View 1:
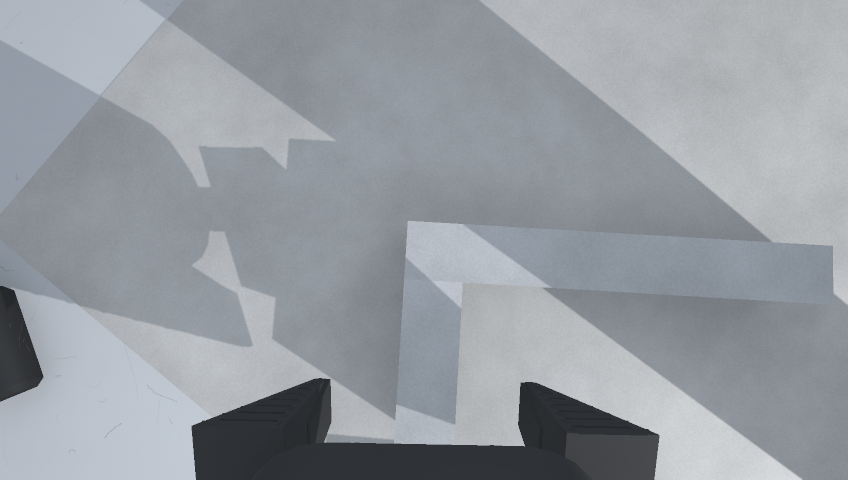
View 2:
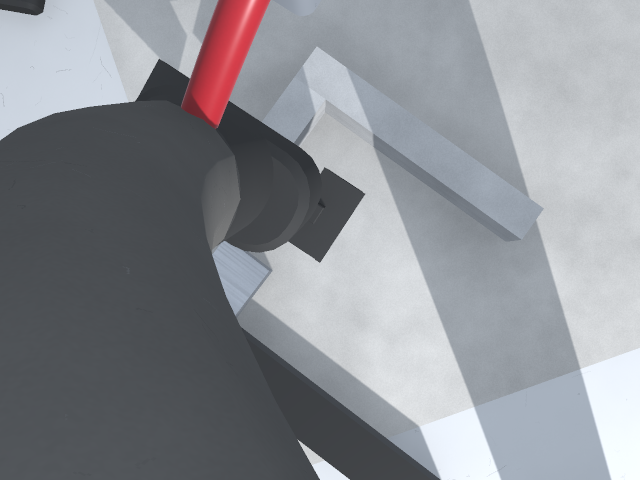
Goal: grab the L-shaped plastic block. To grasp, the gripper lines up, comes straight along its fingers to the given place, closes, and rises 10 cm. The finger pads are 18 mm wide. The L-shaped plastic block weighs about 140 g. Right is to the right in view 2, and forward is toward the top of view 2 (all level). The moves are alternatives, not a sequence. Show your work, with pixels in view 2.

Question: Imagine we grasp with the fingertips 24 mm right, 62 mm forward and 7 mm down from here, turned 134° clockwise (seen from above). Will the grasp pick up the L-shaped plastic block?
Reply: Open fingertips: (246, 65) and (364, 39)
Their height above the table: 18 mm
Way in: clear.
The fingers overlap it by 14 mm from their tips.
They only catch its edge, so the first finger pushes it aside.
Answer: No.

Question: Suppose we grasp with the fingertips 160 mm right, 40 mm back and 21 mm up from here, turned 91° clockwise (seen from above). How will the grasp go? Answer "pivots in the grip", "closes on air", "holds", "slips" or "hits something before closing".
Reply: Open fingertips: (517, 276) and (590, 167)
Their height above the table: 47 mm
Way in: clear.
Between the pads: nothing. They close 43 mm to the side of it.
Answer: closes on air

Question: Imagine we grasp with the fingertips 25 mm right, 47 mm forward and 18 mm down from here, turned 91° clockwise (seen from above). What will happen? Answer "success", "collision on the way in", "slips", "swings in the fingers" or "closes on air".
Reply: Open fingertips: (273, 130) and (340, 33)
Their height above the table: 7 mm
Way in: a finger hits the L-shaped plastic block at (263, 119).
Answer: collision on the way in

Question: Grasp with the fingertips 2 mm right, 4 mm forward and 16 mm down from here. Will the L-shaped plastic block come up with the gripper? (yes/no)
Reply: Open fingertips: (219, 121) and (318, 186)
Their height above the table: 9 mm
Way in: clear.
The fingers overlap it by 27 mm from their tips.
Width at the pads: 22 mm
Once gripped, the pads press on it head-on.
Weight: about 140 g
Center of mass: (376, 144)
The pads can hold that.
Answer: yes

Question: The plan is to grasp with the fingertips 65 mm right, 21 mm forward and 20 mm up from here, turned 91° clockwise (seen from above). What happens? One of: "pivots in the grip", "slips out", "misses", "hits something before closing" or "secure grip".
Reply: Open fingertips: (342, 164) and (415, 57)
Their height above the table: 45 mm
Way in: clear.
Between the pads: nothing. They close 10 mm short of it.
Answer: misses

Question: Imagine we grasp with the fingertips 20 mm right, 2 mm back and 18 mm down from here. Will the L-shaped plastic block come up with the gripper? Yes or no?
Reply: Open fingertips: (249, 130) and (348, 194)
Their height above the table: 7 mm
Way in: clear.
The fingers overlap it by 29 mm from their tips.
Width at the pads: 21 mm
Once gripped, the pads press on it head-on.
Weight: about 140 g
Center of mass: (376, 144)
The pads can hold that.
Answer: Yes
